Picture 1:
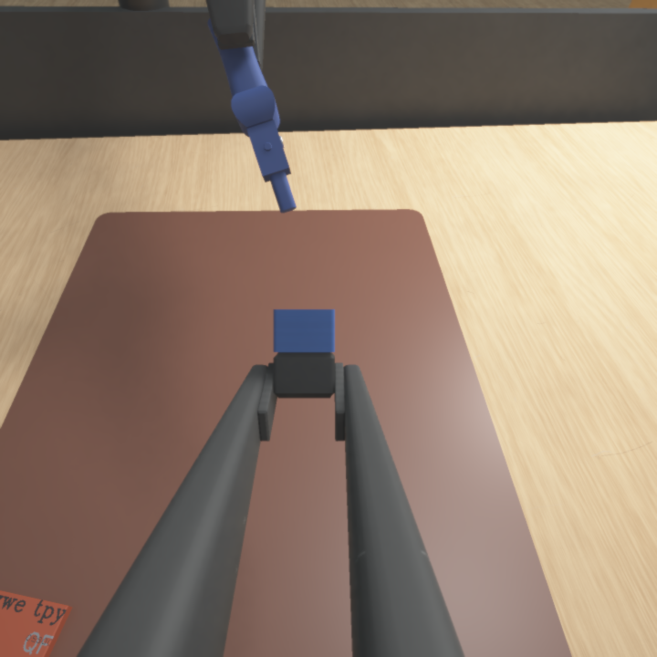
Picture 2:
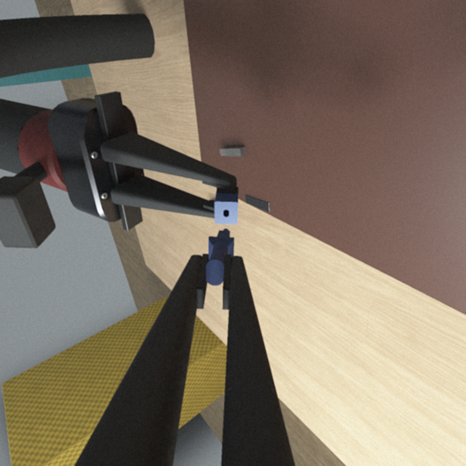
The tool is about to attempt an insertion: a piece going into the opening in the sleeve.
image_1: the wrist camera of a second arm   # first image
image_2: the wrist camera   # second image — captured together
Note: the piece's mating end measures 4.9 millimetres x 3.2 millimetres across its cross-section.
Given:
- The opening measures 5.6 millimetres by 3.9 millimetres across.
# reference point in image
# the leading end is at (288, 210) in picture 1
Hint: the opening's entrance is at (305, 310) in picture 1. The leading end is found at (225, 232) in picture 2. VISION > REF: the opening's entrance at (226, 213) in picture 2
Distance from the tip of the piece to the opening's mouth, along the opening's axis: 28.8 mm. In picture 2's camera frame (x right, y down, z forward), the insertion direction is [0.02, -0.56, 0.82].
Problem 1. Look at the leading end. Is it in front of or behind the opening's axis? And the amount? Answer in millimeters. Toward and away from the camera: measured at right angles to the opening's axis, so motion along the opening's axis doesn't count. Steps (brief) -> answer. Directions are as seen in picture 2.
Picture 2: leading end at (225, 232), opening at (226, 213)
Picture 1: leading end at (288, 210), opening at (305, 310)
Let g be the gap along the axis, d the offset away from picture 2's camera, and s the offset to the right in picture 2
s ≈ 0.6 mm
In picture 2 it looks 10.5 mm out along the axis: 0.51 g + 0.86 d = 10.5
In picture 1 it looks 28.7 mm out along the axis: 1.0 g + 0.01 d - 0.05 s = 28.7
Solving: g = 28.8 mm, d = -4.9 mm
Answer: In front, 4.9 mm

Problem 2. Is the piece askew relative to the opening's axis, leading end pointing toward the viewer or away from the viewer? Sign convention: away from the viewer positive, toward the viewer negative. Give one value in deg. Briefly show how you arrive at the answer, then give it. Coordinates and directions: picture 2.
If it were straight, the piece would be seen about 34° from end-on
It's seen about 17° from end-on
Its rear end leans 34 - 17 = 17° toward the viewer, so its leading end points away from the viewer
Answer: 17

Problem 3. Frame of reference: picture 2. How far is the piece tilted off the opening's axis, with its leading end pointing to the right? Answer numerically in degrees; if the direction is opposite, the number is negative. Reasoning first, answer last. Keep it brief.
Leading end at (225, 232)
50 mm back along its center line: (216, 266)
If it were straight, that would be at (221, 299)
The difference has a component of 6.8 px to the left
At about 2.45 px/mm, that's 6.8 / 2.45 = 2.8 mm
Its rear end leans asin(2.8 / 50) = 3° that way, so its leading end points to the right
Answer: 3

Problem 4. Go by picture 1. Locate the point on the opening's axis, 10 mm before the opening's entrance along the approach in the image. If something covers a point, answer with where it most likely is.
(305, 275)

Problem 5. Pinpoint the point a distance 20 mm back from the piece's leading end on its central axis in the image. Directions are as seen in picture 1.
(266, 142)

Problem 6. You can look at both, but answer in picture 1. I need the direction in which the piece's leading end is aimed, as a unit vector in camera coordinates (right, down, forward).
[0.31, 0.95, 0.03]

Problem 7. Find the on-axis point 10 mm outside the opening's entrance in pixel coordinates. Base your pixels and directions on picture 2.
(225, 221)

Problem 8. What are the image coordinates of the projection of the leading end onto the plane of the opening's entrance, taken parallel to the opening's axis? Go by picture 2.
(227, 206)

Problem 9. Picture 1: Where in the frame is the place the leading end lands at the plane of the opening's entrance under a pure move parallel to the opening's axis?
(288, 310)

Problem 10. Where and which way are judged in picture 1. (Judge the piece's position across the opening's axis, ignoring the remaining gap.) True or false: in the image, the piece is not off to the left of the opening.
False

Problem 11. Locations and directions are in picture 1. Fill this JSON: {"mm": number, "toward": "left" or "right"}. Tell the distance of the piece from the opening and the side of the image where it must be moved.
{"mm": 4.8, "toward": "right"}

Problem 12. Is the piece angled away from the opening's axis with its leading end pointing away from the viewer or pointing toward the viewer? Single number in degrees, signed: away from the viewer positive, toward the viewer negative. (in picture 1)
1

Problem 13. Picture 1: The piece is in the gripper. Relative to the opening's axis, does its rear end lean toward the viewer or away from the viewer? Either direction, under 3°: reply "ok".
ok
